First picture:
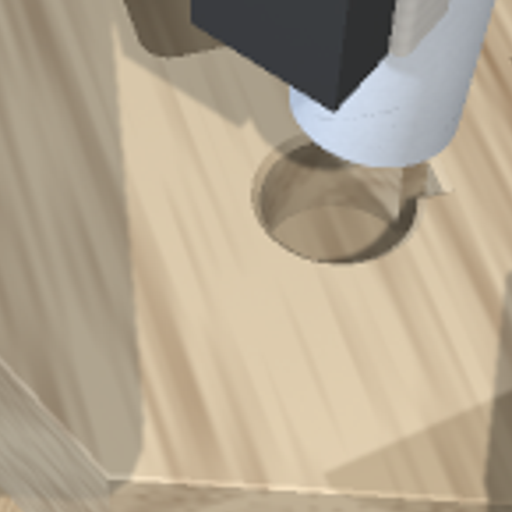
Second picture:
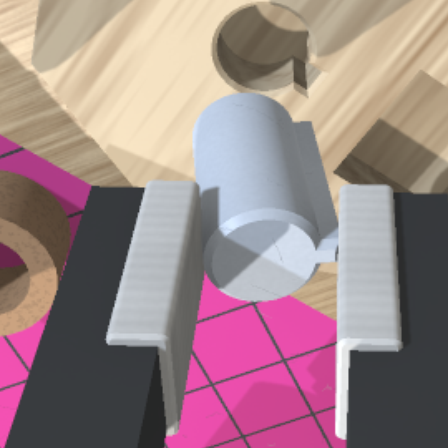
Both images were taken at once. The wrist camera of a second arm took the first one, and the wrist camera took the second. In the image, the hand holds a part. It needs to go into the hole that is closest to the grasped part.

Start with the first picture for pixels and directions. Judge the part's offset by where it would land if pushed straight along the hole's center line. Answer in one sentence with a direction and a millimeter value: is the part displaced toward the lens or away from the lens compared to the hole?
It is displaced 6.0 mm toward the lens.
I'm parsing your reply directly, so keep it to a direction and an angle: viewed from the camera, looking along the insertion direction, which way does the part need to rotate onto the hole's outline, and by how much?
clockwise 36°
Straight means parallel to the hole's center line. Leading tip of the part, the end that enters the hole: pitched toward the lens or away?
Toward the lens
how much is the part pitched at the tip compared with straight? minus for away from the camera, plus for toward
+3°
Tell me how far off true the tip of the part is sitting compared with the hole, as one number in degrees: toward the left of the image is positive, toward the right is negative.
7°
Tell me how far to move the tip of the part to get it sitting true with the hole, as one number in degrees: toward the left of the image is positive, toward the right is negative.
-7°
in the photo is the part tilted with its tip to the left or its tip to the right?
left
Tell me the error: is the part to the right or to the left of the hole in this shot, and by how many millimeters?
To the right, 2.9 millimeters
